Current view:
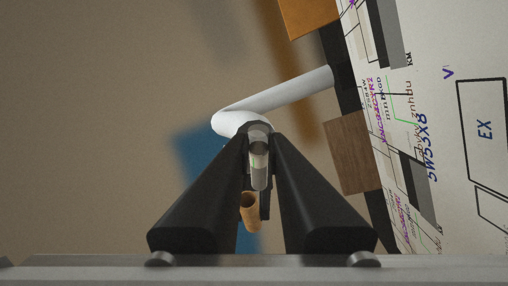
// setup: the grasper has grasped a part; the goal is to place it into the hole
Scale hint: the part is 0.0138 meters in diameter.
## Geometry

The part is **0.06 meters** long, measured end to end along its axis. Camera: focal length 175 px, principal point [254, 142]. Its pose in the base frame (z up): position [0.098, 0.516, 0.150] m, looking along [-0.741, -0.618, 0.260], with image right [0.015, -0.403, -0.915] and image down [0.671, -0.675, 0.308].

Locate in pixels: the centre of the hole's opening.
[246, 199]
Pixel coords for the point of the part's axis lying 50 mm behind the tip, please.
[258, 141]
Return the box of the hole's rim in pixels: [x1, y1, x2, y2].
[238, 191, 255, 207]
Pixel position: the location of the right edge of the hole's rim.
[255, 197]
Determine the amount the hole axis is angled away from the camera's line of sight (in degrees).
31°
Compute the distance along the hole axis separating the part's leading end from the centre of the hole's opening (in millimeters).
11.3 mm
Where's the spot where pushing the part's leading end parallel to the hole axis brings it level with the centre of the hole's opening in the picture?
[260, 191]
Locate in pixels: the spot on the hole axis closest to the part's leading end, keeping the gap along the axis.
[244, 192]
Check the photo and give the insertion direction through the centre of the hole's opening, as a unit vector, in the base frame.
[0.00, -0.96, 0.29]
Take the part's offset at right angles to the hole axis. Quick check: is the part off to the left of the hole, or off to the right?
It's off to the right.
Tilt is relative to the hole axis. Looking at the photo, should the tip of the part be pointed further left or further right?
It should be pointed further right.
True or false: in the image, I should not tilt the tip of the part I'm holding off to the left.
True
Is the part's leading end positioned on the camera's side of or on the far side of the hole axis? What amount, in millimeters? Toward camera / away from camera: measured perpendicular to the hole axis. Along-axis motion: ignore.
far side, 4.4 mm
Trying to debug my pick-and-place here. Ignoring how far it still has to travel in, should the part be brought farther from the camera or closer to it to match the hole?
Closer
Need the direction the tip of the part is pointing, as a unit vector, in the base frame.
[0.00, -0.93, 0.38]
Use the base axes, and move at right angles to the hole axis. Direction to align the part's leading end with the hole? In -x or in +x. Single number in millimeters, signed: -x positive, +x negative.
-6.8
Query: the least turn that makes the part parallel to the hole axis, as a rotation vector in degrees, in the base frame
[5, 0, 0]
